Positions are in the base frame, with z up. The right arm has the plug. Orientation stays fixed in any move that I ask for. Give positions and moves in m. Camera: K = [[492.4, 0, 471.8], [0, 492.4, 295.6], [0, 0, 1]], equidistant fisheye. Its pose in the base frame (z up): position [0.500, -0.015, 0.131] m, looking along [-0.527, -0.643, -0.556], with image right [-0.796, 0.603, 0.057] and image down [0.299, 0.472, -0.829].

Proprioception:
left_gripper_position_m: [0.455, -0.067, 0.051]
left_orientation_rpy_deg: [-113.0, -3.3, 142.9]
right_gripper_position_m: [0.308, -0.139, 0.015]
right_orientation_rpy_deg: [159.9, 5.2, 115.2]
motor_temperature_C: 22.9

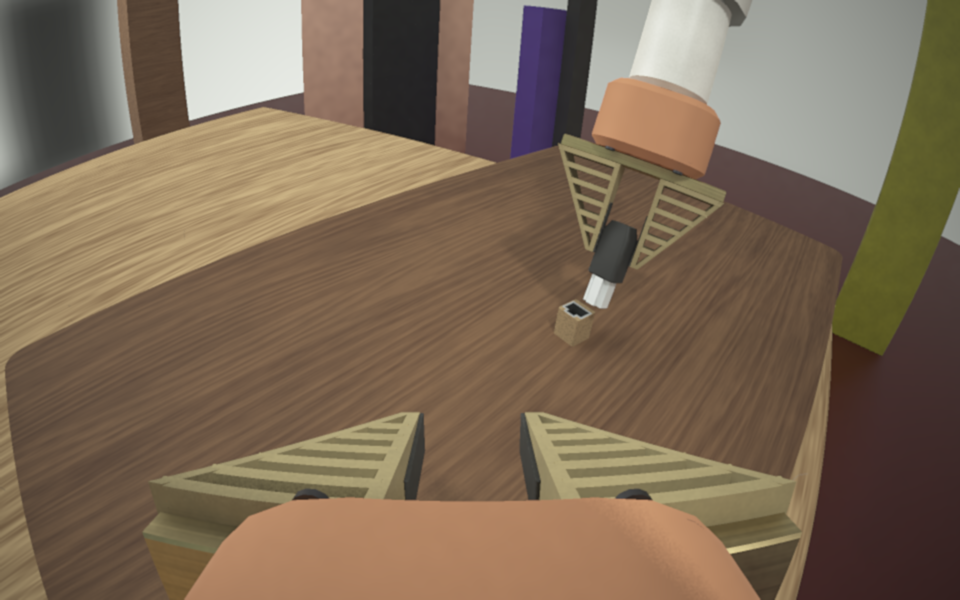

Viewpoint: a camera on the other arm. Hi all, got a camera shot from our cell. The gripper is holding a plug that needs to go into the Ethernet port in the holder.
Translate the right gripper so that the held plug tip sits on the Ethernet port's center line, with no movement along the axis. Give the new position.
[0.308, -0.150, 0.015]
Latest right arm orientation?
[159.9, 5.2, 115.2]
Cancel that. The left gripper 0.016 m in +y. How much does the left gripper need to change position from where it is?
[0.000, 0.016, 0.000]
